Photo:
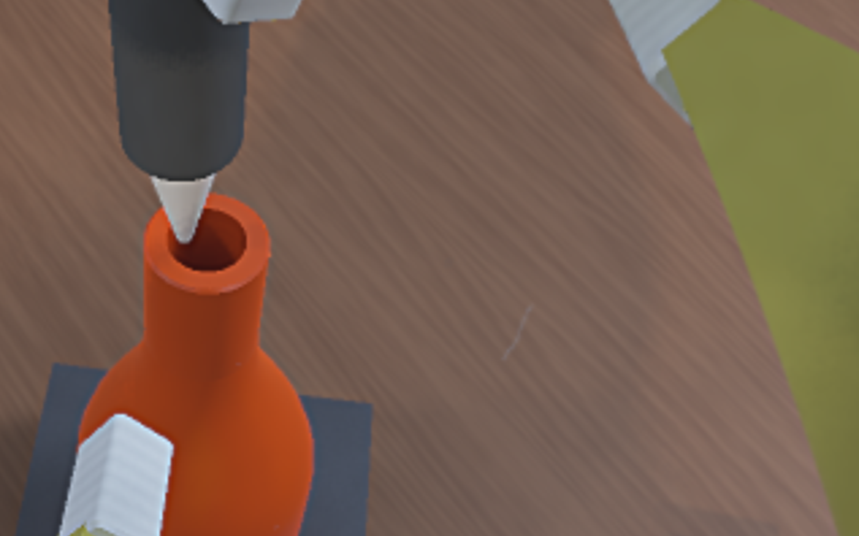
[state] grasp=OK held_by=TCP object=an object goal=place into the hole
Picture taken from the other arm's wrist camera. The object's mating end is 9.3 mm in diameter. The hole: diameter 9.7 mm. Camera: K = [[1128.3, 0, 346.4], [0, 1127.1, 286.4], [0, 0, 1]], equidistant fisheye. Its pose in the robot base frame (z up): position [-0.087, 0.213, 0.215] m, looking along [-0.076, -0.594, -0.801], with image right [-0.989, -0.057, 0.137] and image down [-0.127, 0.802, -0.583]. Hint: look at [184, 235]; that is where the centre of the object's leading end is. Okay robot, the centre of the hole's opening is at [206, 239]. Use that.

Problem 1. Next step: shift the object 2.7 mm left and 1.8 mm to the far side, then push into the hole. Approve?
Not yet. That move goes the wrong way. Tilt the object's rear end 6° to the far side, pivoting on its bottom. Move the object 2.7 mm right and 1.8 mm to the far side. Then guide it straight in.

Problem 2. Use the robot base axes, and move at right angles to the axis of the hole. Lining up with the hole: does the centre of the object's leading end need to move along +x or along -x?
-x

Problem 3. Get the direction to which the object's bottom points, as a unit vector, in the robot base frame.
[-0.02, -0.11, -0.99]

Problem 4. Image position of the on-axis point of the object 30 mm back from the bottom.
[180, 67]

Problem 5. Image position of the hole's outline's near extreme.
[205, 272]

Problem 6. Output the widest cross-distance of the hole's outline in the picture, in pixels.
80 px

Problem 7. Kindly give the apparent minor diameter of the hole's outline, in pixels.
63 px

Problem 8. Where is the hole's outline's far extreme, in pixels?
[208, 208]

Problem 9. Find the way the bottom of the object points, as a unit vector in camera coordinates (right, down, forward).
[-0.11, 0.49, 0.86]

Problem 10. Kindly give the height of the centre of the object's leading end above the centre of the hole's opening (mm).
2.9 mm

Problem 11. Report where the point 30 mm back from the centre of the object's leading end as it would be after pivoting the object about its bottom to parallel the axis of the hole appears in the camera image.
[193, 43]

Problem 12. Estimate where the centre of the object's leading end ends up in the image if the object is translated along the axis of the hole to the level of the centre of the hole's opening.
[183, 250]

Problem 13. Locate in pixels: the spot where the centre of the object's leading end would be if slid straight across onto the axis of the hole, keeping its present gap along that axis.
[207, 224]
